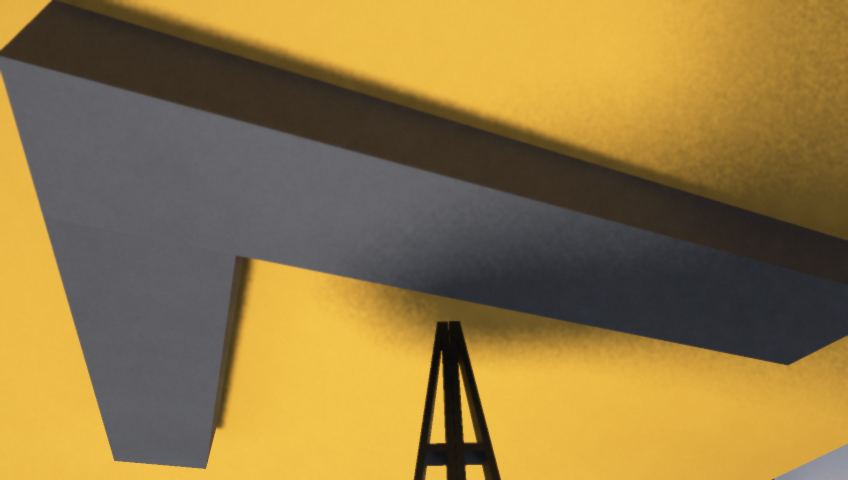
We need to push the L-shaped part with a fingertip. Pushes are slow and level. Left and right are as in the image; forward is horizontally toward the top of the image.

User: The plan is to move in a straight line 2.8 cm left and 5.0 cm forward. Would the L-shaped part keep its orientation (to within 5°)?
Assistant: No.
